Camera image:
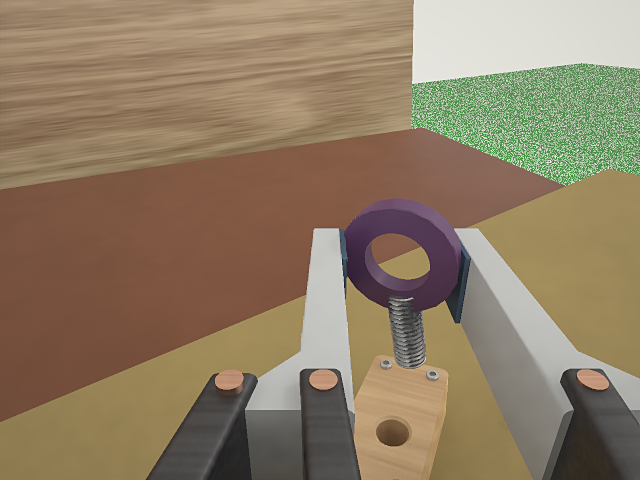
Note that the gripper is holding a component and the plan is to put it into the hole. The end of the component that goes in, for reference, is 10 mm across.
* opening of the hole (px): (392, 430)
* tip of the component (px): (410, 358)
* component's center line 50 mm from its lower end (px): (394, 214)
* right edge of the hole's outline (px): (409, 432)
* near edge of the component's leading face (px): (410, 369)
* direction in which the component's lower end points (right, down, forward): [0.17, 0.88, 0.44]
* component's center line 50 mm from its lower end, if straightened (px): (414, 211)
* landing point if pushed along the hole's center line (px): (408, 421)
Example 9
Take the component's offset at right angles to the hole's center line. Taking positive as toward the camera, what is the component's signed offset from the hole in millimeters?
-4.5 mm
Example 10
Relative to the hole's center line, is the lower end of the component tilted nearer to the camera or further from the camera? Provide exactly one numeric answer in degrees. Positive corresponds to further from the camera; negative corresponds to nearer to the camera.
1
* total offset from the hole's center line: 7.1 mm
